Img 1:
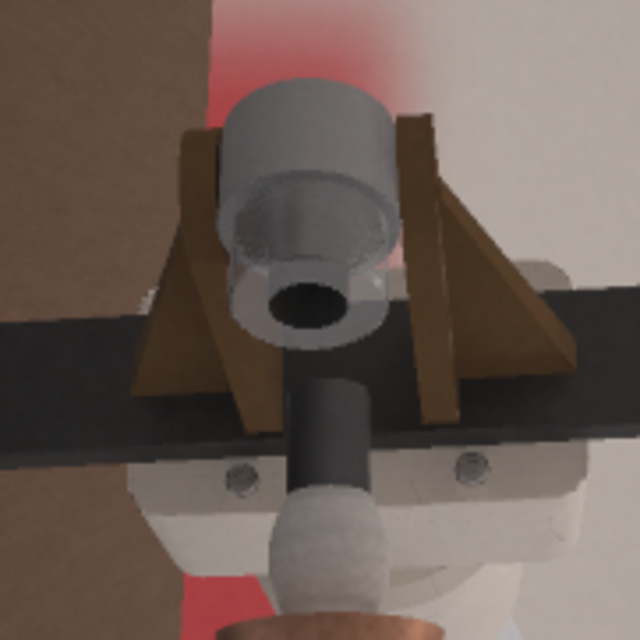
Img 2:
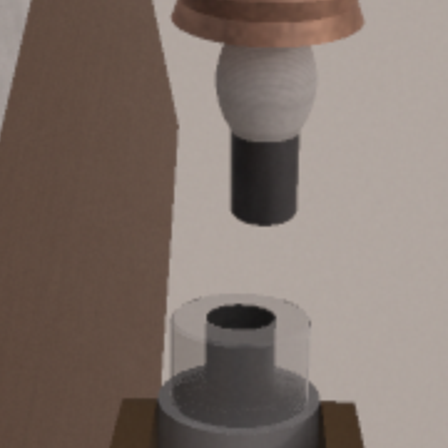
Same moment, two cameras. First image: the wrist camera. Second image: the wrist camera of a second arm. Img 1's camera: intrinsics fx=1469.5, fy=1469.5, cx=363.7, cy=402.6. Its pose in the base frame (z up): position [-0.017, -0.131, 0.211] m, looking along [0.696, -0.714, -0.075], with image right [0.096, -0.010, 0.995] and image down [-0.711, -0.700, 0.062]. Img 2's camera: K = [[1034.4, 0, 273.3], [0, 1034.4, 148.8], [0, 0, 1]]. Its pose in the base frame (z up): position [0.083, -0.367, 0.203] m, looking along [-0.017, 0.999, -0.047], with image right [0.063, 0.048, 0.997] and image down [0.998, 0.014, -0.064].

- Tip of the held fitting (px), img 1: (327,392)
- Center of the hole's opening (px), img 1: (308,306)
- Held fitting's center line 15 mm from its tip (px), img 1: (329,533)
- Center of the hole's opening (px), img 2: (241,316)
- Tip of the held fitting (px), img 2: (263,211)
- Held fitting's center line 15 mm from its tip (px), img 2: (265,99)
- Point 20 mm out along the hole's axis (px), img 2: (244,161)
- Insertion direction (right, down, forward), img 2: [-0.03, 0.98, 0.21]
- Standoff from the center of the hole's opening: 13 mm
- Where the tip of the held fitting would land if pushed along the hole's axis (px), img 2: (260,308)
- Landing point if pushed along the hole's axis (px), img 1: (328,289)
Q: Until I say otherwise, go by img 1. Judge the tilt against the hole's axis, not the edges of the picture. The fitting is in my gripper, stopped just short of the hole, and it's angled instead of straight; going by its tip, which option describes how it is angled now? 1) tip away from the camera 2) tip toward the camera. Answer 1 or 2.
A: 2
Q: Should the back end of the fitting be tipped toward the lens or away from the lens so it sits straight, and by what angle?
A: Toward the lens, 12°
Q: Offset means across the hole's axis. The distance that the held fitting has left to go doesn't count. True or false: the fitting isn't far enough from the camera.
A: True
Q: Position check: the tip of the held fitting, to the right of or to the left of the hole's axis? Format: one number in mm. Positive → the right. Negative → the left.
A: 2
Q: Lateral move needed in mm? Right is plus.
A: -2 mm
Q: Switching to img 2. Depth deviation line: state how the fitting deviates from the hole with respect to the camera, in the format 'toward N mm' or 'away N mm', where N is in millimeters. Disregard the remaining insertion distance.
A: away 3 mm
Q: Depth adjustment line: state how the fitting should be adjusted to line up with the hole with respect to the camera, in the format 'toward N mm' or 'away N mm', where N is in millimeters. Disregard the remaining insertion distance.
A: toward 3 mm
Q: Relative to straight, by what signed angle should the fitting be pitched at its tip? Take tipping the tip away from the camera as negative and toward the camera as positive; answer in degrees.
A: +12°
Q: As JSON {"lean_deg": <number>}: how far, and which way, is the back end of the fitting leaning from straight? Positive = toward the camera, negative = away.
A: {"lean_deg": 12}
